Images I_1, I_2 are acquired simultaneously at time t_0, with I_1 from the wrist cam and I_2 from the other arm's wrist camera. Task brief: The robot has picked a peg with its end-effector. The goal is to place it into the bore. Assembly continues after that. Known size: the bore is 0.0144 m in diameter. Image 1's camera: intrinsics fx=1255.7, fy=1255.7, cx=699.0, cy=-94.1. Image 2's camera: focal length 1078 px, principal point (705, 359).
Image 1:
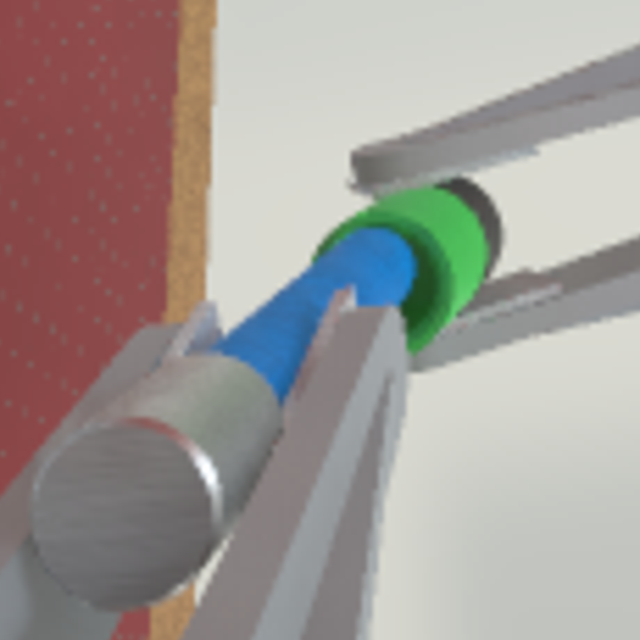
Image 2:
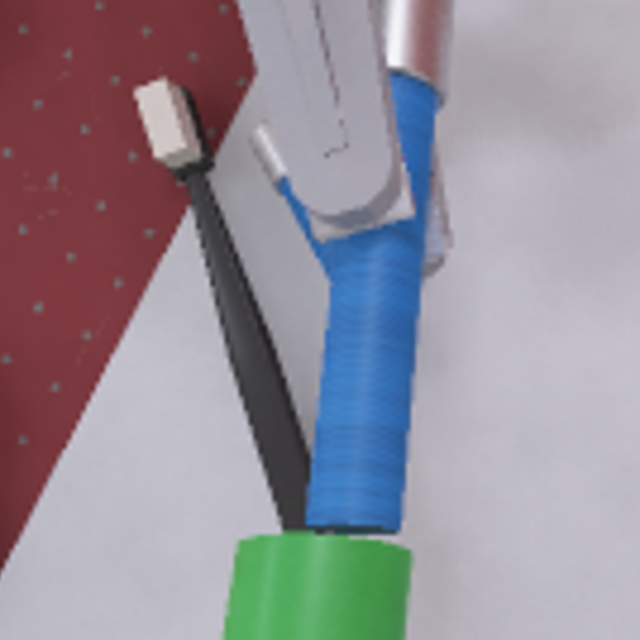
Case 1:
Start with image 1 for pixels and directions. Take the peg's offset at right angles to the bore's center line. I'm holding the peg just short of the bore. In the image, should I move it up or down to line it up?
down
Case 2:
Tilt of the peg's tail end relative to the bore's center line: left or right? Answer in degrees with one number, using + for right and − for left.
5
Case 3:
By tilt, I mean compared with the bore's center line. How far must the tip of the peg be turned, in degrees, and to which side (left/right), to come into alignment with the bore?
5 degrees, right
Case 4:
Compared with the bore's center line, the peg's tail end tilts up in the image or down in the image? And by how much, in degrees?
1° up
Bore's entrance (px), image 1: (380, 286)
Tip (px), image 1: (372, 269)
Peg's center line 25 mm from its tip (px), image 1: (317, 323)
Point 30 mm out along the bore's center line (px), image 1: (290, 362)
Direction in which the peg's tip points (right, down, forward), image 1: [-0.02, 0.05, 1.00]
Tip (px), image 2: (353, 529)
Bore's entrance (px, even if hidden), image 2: (327, 551)
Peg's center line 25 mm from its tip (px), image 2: (372, 330)
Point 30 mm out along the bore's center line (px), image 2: (356, 318)
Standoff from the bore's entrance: 2 mm
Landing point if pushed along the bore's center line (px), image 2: (351, 550)
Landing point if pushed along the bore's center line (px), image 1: (378, 264)
